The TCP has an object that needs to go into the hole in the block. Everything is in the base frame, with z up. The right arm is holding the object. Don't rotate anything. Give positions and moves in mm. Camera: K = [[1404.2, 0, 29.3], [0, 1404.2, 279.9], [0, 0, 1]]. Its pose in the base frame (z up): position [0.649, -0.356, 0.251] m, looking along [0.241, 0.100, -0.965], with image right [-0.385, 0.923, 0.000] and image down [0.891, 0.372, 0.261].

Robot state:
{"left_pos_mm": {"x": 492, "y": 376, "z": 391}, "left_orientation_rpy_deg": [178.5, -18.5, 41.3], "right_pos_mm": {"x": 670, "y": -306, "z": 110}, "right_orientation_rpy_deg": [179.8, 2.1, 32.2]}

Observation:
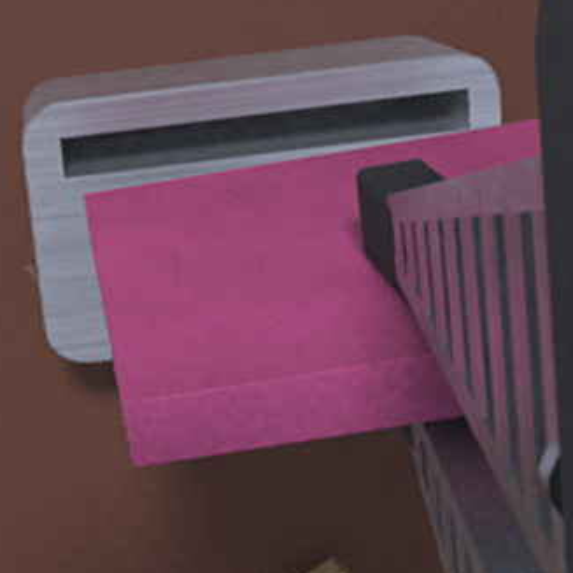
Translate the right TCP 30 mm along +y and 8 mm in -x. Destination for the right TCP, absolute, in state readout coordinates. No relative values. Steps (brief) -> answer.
Now at {"x": 670, "y": -306, "z": 110}
Move by {"x": -8, "y": 30, "z": 0}
x: 670 - 8 = 662
y: -306 + 30 = -276
z: 110 + 0 = 110
Final answer: {"x": 662, "y": -276, "z": 110}

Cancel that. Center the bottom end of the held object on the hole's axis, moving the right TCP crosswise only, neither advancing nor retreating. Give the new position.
{"x": 670, "y": -309, "z": 110}
